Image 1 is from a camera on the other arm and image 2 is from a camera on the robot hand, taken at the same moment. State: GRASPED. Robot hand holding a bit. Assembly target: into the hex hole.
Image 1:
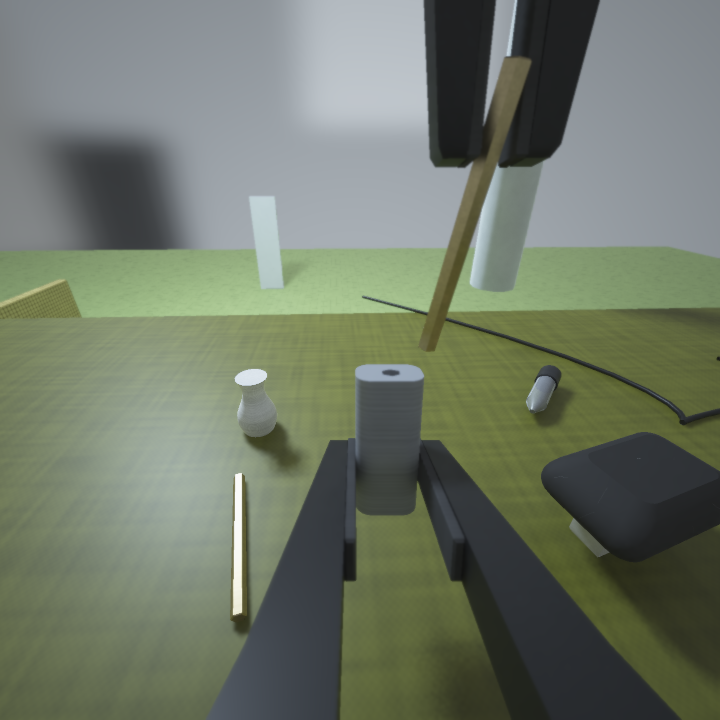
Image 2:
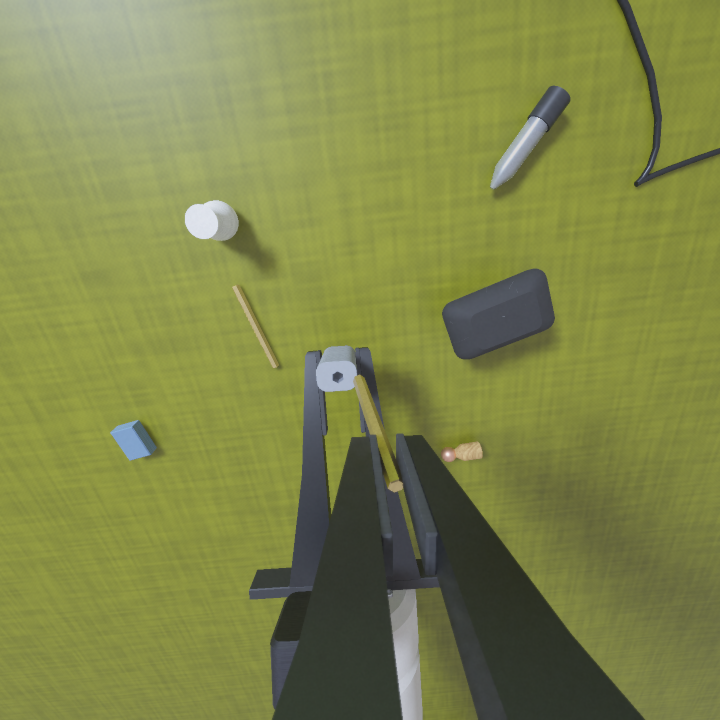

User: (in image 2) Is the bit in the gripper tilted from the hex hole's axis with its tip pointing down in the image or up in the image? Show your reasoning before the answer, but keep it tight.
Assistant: Tip at (358, 379)
50 mm back along its center line: (390, 468)
If it were straight, that would be at (362, 427)
The difference has a component of 45.6 px down in the image
At about 3.32 px/mm, that's 45.6 / 3.32 = 13.7 mm
Its tail end leans asin(13.7 / 50) = 16° that way, so its tip points up in the image
=> up

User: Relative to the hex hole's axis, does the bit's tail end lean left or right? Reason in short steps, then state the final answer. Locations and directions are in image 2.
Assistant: Tip at (358, 379)
50 mm back along its center line: (390, 468)
If it were straight, that would be at (362, 427)
The difference has a component of 29.4 px right
At about 3.58 px/mm, that's 29.4 / 3.58 = 8.2 mm
Its tail end leans asin(8.2 / 50) = 9° that way, so its tip points left
=> right

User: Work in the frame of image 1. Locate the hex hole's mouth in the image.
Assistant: (391, 372)

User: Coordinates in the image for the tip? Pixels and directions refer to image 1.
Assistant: (426, 347)

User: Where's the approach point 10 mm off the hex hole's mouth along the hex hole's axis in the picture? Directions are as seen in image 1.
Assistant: (392, 335)

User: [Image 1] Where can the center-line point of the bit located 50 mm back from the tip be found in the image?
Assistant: (501, 108)

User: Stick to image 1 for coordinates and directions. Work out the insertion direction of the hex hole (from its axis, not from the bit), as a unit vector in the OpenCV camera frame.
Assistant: [0.00, 0.95, 0.30]

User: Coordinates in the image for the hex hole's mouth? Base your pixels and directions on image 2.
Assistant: (337, 377)

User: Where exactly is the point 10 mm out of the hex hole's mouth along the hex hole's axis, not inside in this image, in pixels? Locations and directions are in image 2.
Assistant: (336, 383)

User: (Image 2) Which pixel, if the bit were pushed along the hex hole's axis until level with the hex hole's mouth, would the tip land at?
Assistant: (358, 375)

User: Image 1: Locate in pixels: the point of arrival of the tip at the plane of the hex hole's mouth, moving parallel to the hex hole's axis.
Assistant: (424, 372)
